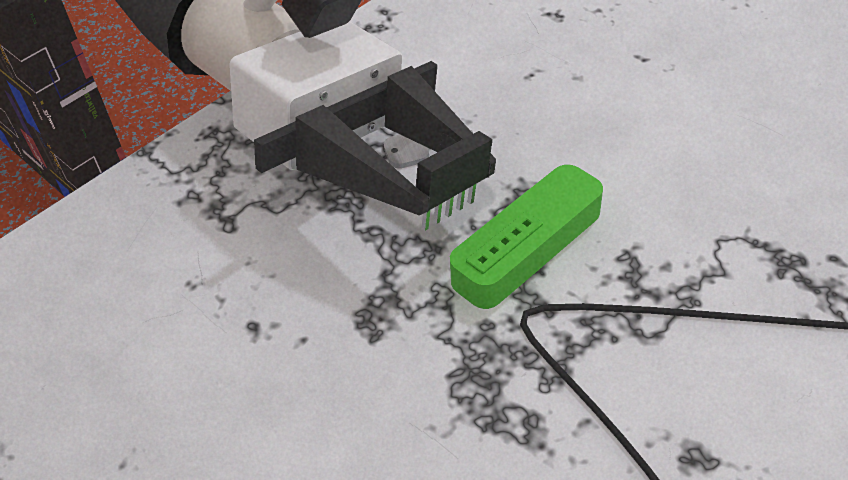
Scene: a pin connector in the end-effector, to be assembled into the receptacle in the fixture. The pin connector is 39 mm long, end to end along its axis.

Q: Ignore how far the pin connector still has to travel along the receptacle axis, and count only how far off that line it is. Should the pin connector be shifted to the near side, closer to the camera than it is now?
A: Yes

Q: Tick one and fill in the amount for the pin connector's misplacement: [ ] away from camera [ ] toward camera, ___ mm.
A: Away from camera, 10.6 mm

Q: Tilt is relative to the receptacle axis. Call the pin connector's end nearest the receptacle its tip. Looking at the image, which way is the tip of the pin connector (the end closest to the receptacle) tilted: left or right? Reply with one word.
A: left

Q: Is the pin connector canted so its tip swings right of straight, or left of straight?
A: Left

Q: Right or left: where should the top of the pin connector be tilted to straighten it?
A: left

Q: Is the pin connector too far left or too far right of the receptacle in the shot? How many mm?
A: Left, 27.6 mm

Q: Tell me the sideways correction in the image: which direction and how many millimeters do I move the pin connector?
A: Right, 27.6 mm

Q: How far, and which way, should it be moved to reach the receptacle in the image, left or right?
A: 27.6 mm right

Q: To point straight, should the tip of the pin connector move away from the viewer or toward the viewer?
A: away

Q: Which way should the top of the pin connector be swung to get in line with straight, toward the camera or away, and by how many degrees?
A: Toward the camera, 8°
